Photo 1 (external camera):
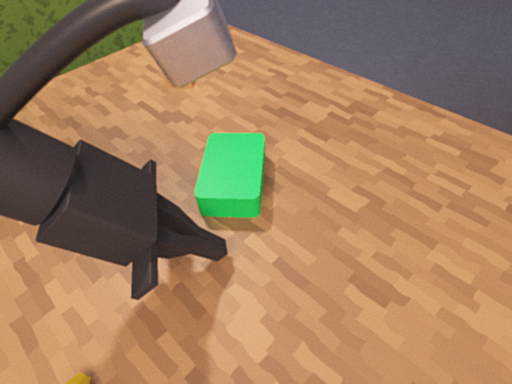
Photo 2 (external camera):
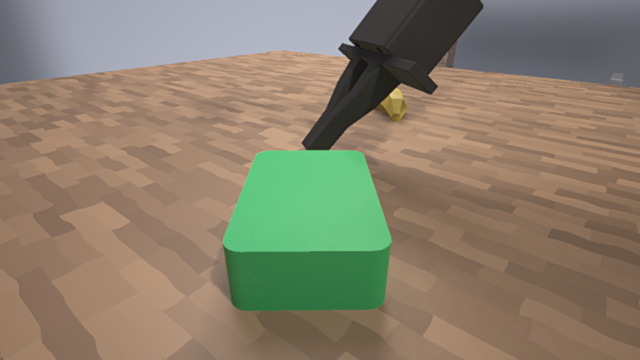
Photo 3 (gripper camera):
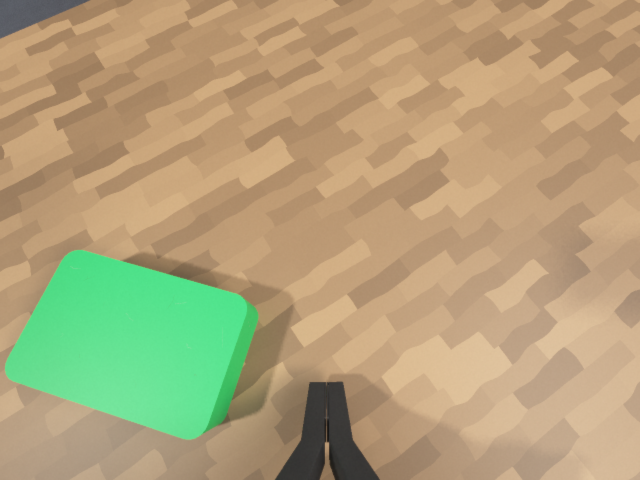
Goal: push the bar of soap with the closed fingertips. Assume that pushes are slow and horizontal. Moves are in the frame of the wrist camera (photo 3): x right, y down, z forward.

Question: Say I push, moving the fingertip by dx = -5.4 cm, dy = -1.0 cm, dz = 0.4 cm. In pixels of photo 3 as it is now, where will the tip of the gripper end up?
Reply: [207, 367]

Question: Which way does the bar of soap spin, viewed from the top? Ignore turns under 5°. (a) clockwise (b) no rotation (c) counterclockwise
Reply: b

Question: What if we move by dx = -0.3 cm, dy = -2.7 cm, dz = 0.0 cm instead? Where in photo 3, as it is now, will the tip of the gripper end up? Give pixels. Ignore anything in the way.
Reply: [320, 332]
